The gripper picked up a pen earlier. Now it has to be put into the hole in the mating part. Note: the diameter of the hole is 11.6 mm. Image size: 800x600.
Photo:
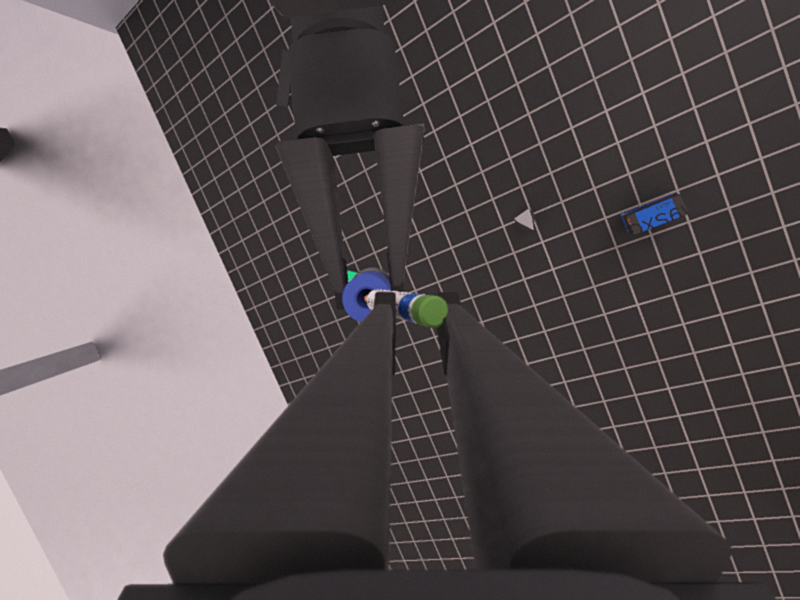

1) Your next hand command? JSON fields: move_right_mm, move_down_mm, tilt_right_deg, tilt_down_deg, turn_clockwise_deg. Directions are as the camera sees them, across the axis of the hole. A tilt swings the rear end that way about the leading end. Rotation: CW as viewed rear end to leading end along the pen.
{"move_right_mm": 0.0, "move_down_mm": 2.0, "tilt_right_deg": -20, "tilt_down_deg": 3, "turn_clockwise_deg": 0}

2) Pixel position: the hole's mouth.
(366, 298)

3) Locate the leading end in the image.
(364, 297)

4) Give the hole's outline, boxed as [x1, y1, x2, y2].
[356, 288, 376, 309]

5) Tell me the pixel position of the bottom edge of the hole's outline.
(366, 309)

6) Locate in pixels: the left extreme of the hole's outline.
(356, 298)

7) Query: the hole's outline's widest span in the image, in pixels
20

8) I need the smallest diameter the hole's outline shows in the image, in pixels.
20

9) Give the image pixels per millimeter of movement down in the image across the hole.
1.7

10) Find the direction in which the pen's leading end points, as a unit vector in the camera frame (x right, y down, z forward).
[-0.35, -0.06, 0.94]

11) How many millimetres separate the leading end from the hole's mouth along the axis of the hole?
Unclear from nearly end-on: about 5 to 29 mm. A look from the side would help.

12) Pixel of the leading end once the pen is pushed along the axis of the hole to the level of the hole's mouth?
(366, 295)
